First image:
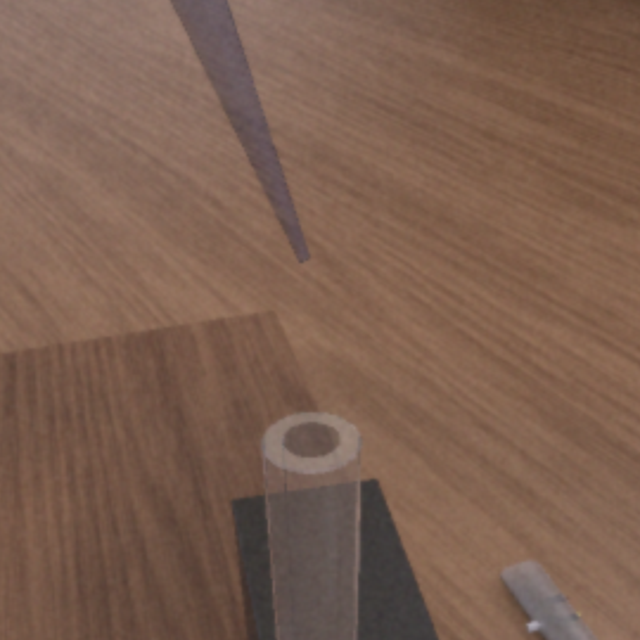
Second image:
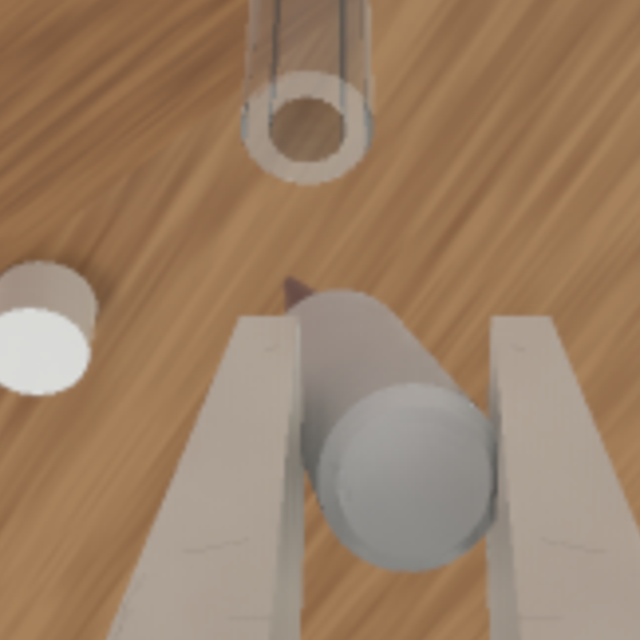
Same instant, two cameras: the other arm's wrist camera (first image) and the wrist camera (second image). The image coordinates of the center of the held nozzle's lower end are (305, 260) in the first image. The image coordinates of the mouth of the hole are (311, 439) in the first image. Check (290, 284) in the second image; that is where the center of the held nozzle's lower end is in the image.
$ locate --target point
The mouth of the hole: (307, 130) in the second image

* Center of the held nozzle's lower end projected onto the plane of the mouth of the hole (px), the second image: (295, 134)
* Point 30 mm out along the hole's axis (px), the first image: (304, 212)

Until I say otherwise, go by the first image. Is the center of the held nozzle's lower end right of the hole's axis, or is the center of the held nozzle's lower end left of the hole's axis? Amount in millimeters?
0.1 mm left

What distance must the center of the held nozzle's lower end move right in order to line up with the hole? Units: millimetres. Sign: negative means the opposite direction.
+0.1
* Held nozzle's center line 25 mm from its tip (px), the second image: (318, 328)
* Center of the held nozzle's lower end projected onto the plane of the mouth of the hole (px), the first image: (310, 445)
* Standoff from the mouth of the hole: 25.3 mm
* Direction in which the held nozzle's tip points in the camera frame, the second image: [-0.14, -0.09, 0.99]

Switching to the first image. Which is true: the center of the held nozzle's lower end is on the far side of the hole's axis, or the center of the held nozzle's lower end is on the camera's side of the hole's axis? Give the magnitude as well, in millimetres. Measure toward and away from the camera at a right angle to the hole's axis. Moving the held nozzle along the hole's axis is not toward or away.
1.3 mm to the camera's side

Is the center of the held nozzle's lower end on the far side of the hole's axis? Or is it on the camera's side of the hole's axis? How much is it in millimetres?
1.3 mm to the camera's side
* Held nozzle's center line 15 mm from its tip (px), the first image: (247, 119)

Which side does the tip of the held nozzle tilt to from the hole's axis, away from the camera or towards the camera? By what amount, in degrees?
20.0 degrees towards

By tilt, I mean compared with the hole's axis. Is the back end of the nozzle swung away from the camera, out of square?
Yes

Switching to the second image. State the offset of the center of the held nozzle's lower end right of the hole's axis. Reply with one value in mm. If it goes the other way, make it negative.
-1.2

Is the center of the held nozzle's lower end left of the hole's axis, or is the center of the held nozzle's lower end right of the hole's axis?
Left
